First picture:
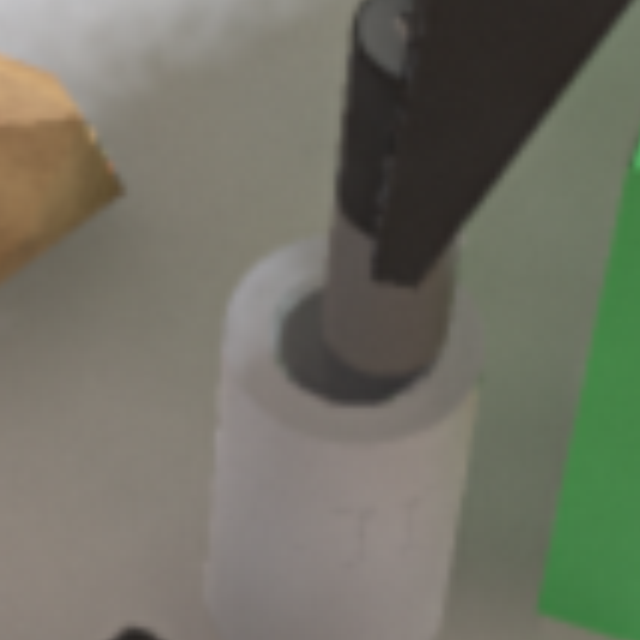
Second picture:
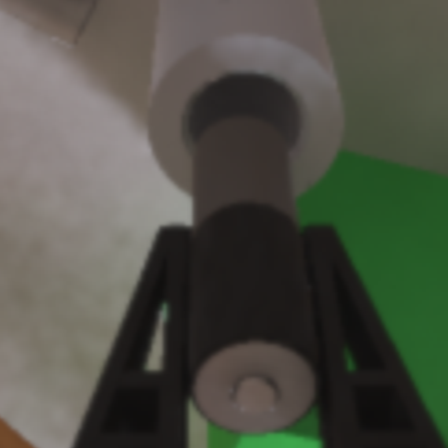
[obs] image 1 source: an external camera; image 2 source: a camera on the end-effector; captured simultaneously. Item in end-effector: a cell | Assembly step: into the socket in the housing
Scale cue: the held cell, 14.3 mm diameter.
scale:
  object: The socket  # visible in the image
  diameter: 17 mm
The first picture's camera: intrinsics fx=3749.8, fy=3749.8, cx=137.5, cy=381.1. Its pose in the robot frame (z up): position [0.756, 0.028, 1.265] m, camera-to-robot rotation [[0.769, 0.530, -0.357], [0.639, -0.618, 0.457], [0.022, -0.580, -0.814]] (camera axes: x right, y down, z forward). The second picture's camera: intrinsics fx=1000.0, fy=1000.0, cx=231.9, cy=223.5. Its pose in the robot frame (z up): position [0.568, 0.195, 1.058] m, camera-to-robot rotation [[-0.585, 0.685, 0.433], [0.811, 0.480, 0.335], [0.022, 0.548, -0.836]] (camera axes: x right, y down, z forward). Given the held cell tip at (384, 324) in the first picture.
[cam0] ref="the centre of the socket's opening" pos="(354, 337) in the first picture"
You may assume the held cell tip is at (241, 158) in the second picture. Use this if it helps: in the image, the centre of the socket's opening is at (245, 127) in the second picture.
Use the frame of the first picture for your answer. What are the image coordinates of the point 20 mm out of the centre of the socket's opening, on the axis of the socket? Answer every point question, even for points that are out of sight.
(367, 227)
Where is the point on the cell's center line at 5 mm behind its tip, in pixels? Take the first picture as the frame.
(388, 298)
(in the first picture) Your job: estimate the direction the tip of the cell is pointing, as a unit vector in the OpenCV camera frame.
[-0.02, 0.58, 0.81]
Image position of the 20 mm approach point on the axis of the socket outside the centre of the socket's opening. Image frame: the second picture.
(250, 197)
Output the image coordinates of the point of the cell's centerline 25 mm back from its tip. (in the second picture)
(247, 254)
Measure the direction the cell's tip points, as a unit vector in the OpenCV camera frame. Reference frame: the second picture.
[-0.02, -0.55, 0.84]
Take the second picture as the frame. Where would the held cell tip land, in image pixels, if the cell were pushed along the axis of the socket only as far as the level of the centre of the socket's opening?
(240, 146)
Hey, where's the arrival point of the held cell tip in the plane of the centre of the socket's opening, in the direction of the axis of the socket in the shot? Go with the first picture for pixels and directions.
(382, 344)
